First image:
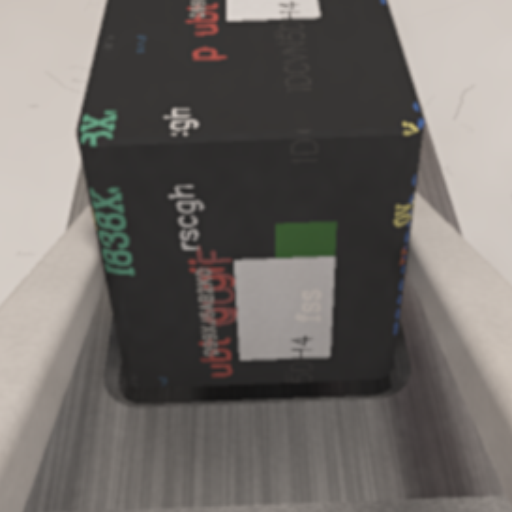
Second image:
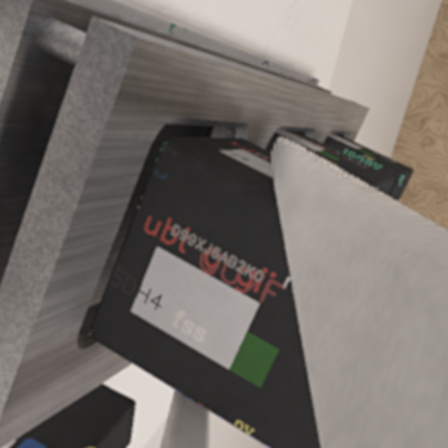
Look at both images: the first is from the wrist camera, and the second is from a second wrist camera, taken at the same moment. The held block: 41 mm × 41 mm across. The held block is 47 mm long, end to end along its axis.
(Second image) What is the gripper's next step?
It's lined up and straight, so push it straight in.
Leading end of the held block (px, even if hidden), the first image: [256, 285]
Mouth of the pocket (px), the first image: [254, 286]
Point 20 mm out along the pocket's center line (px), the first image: [250, 196]
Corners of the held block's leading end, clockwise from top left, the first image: [147, 211], [359, 203], [391, 378], [127, 387]
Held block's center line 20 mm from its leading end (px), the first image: [252, 195]
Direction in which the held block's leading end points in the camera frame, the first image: [0.03, 0.77, 0.64]
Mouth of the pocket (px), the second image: [172, 227]
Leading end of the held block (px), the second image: [172, 228]
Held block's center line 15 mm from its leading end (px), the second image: [235, 263]
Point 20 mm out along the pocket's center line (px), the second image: [256, 273]
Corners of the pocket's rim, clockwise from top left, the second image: [163, 127], [247, 131], [178, 294], [78, 345]
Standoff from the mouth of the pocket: 0.2 mm
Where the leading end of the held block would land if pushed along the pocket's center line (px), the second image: [171, 228]
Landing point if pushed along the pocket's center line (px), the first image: [256, 286]
